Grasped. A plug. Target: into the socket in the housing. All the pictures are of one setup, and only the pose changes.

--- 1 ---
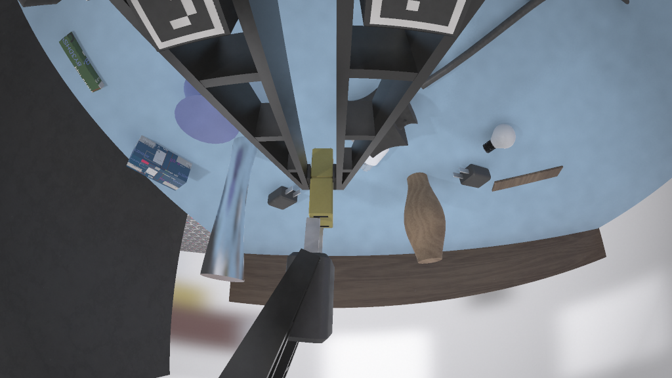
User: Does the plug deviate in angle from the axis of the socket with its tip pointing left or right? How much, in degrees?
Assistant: 1.9° right

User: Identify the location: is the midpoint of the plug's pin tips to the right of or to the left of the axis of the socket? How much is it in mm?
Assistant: 2.9 mm left

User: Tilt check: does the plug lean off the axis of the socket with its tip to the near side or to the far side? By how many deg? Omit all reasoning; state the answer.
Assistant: 1.6° to the near side

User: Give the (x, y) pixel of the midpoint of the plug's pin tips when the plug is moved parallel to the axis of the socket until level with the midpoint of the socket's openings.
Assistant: (315, 221)

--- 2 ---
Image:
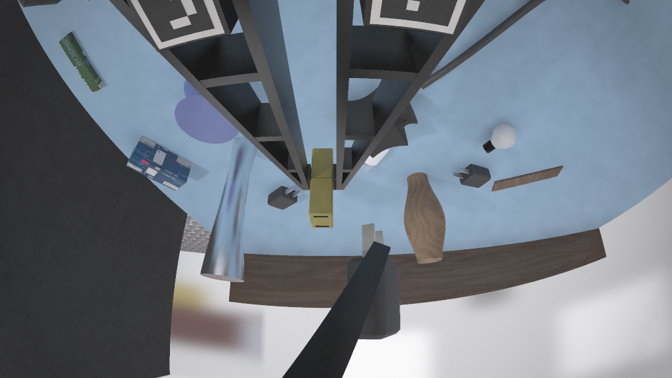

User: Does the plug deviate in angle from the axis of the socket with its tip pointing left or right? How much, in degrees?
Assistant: 1.1° right

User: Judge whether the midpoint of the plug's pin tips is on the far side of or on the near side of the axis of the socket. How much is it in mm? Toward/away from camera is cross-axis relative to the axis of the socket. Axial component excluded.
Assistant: 9.6 mm to the far side

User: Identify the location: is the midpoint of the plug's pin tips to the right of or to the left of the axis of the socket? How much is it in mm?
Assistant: 25.5 mm right

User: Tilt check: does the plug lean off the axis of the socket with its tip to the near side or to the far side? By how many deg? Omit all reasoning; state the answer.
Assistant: 1.2° to the near side

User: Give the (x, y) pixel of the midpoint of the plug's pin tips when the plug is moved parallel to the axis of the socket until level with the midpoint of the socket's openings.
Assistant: (372, 227)

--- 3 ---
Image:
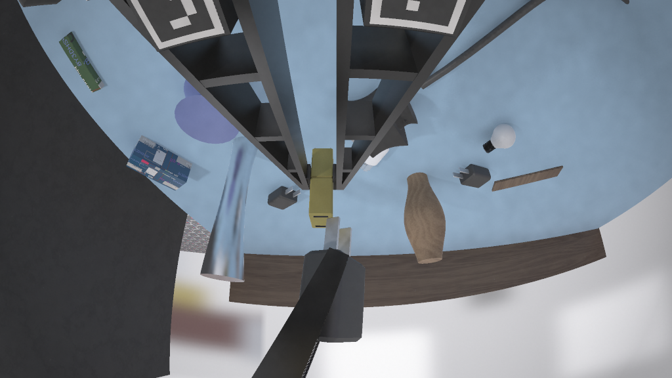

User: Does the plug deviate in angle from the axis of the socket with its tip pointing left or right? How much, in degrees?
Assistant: 4.6° right

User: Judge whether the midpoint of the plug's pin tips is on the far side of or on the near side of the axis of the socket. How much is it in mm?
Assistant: 0.6 mm to the near side

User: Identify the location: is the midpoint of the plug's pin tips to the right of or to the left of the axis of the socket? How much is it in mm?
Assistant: 8.8 mm right

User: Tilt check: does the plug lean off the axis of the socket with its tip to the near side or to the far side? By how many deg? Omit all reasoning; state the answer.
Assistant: 3.2° to the far side

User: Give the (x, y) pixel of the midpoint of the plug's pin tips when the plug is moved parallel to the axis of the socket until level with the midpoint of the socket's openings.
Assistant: (339, 221)

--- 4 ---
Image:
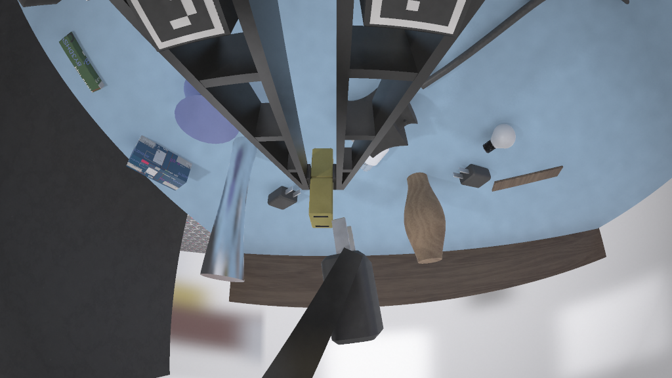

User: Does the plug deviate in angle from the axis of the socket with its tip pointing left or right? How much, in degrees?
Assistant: 8.1° left

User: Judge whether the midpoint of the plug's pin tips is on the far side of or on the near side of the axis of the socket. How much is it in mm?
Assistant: 0.2 mm to the near side

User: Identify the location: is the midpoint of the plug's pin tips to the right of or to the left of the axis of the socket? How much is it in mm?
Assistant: 9.8 mm right

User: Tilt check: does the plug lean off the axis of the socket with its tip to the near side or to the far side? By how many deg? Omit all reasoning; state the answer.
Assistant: 0.5° to the far side

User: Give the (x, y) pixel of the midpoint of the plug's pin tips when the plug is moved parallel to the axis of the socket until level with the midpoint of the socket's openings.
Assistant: (341, 221)

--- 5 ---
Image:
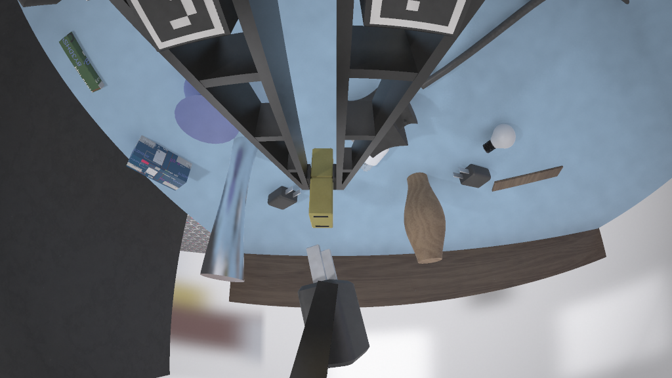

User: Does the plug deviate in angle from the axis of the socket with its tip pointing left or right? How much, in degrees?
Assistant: 13.0° left

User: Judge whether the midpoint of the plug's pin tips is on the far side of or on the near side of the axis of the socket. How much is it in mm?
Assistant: 4.7 mm to the far side

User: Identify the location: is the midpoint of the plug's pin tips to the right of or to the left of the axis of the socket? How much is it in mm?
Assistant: 1.1 mm left

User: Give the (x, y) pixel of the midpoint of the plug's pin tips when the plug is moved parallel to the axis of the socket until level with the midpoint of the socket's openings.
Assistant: (319, 225)

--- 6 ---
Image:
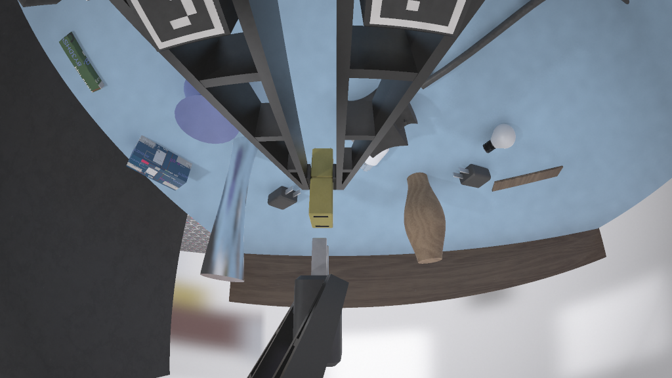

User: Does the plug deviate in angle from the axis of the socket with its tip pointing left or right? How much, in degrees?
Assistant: 0.0°

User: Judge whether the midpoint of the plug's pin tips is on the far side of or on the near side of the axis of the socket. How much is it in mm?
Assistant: 0.1 mm to the far side

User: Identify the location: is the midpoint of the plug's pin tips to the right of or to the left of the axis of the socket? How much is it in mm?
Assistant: 0.0 mm

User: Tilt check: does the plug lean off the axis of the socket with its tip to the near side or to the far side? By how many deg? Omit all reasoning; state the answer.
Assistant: 0.0°

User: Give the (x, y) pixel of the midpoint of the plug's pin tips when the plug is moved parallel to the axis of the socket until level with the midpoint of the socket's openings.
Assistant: (321, 221)

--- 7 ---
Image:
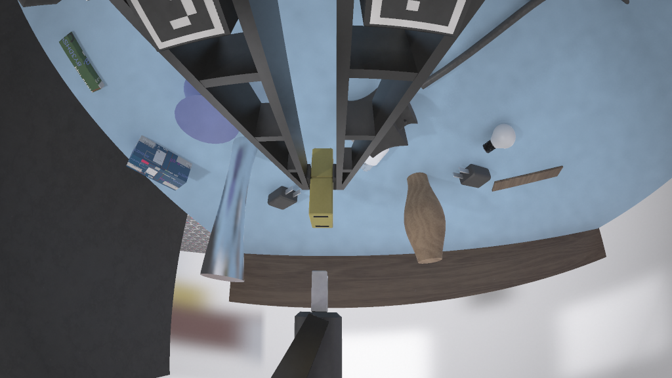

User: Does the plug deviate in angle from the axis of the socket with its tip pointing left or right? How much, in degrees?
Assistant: 0.0°

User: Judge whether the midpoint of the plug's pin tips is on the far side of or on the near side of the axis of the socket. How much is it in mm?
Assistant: 0.0 mm

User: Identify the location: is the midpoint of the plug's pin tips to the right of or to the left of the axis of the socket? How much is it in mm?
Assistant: 0.0 mm

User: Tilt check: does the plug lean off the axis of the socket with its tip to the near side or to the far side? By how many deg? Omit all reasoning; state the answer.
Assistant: 0.0°

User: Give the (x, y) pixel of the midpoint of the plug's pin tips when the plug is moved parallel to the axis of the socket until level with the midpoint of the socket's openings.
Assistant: (321, 221)

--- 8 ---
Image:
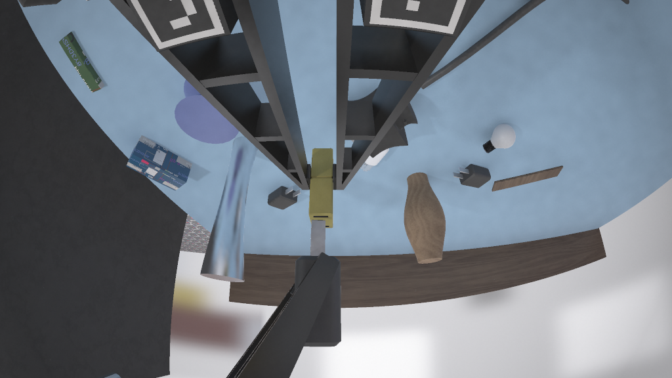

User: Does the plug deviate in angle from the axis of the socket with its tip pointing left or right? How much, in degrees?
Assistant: 0.5° left

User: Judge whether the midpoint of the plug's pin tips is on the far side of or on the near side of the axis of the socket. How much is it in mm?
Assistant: 0.9 mm to the near side

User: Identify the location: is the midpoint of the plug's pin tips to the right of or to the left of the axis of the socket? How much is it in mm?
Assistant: 1.7 mm left

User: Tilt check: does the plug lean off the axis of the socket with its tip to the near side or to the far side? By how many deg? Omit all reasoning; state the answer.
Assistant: 2.3° to the near side

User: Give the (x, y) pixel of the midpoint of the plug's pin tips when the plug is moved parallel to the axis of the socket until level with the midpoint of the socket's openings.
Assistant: (317, 220)
